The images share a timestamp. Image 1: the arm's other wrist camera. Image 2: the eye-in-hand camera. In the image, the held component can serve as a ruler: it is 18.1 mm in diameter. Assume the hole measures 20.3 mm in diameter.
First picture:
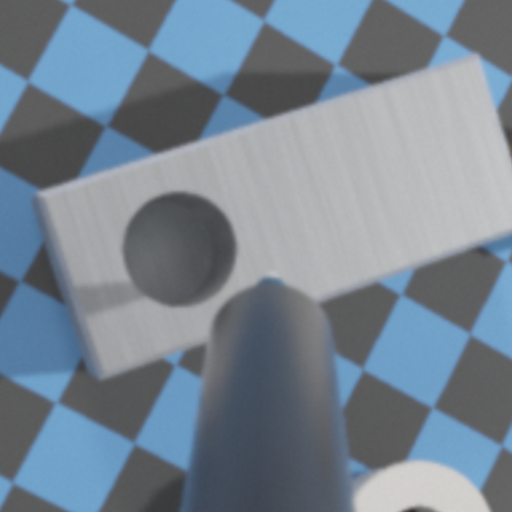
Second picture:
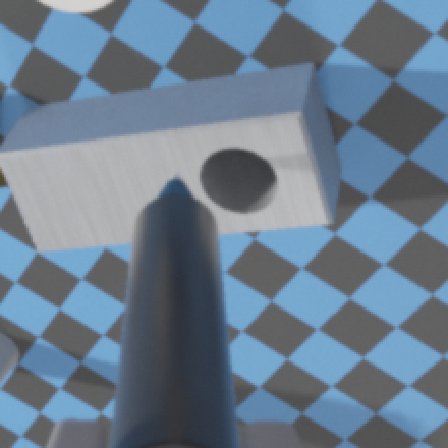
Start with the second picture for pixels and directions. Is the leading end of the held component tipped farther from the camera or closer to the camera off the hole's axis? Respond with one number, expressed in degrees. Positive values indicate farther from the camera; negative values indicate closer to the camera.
19
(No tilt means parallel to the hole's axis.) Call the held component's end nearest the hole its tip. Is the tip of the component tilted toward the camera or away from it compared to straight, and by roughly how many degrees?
Away from the camera, 19°
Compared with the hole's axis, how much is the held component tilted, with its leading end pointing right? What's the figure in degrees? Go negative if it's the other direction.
-8
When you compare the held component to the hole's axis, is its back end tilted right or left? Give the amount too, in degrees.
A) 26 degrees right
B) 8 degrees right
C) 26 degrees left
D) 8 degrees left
B
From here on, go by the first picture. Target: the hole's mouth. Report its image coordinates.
(180, 249)
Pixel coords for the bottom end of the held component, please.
(271, 277)
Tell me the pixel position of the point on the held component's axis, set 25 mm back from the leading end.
(270, 321)
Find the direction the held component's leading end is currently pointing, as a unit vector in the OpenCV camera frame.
[0.00, -0.26, 0.96]
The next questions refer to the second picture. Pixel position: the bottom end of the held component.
(176, 175)
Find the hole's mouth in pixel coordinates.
(238, 181)
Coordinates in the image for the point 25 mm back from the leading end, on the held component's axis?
(175, 214)
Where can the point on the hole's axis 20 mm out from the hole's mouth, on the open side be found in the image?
(223, 230)
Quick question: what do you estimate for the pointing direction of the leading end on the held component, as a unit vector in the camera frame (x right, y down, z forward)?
[0.01, -0.25, 0.97]
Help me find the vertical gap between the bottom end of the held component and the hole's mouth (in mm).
9
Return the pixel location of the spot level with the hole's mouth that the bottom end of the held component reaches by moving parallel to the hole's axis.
(183, 156)
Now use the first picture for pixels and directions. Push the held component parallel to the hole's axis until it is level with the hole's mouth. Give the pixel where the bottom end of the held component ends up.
(260, 277)
